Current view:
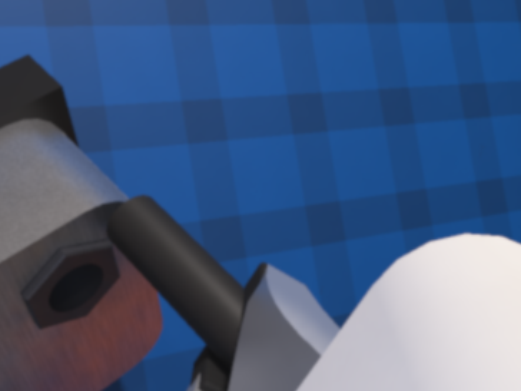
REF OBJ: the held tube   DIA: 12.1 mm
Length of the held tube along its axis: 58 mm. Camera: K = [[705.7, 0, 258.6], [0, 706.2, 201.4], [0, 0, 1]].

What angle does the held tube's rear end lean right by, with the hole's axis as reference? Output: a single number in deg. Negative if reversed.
-0.1
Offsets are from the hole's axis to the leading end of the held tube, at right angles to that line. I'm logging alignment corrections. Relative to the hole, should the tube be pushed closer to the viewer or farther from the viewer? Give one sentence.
It should be pushed farther from the viewer.
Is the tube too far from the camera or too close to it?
Too close to the camera, by 6 mm.
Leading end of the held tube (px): (131, 219)
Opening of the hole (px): (76, 288)
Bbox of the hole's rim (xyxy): [48, 263, 103, 312]
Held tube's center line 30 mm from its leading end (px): (225, 316)
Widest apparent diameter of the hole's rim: 64 px
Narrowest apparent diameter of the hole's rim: 35 px
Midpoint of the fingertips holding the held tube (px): (249, 326)
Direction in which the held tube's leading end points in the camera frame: [-0.66, -0.58, 0.48]
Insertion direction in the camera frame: [-0.66, -0.58, 0.48]
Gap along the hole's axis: 0 mm
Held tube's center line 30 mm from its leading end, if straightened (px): (226, 316)
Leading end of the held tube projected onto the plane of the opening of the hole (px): (131, 218)
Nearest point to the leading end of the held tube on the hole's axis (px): (77, 288)
